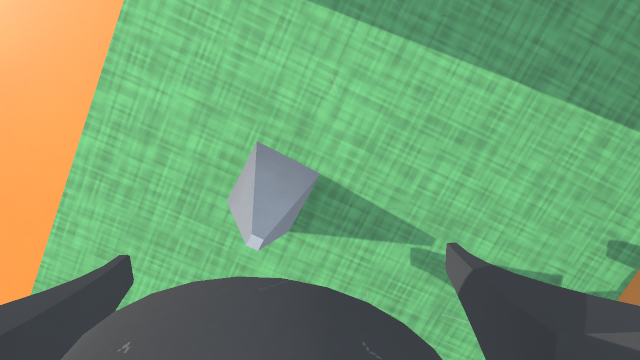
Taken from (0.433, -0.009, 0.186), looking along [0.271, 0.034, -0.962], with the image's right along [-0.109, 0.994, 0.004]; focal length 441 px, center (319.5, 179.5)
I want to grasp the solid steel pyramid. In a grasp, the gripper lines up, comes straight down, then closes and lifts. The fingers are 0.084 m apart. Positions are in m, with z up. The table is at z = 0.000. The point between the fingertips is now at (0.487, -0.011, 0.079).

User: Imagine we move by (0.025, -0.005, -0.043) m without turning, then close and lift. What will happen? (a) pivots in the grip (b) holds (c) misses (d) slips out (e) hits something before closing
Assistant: c
